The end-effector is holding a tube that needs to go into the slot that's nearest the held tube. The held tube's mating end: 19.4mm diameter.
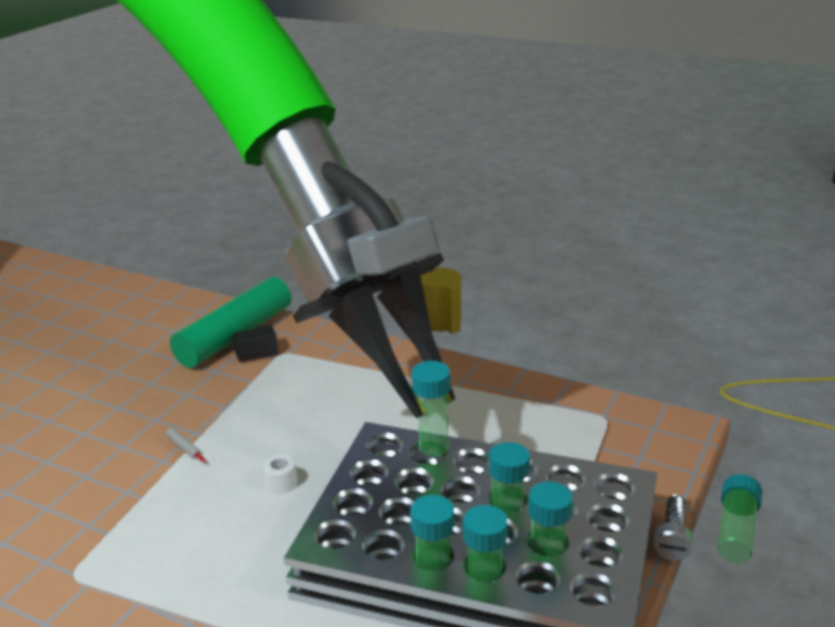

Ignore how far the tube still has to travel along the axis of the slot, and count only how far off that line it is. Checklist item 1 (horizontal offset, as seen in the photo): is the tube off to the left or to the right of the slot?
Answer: Right
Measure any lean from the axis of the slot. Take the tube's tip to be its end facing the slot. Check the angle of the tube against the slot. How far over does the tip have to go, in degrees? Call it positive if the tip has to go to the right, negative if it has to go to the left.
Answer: -2°
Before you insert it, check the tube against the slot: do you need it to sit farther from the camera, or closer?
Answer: Closer
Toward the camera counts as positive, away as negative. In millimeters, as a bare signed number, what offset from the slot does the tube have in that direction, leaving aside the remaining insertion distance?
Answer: -3.9
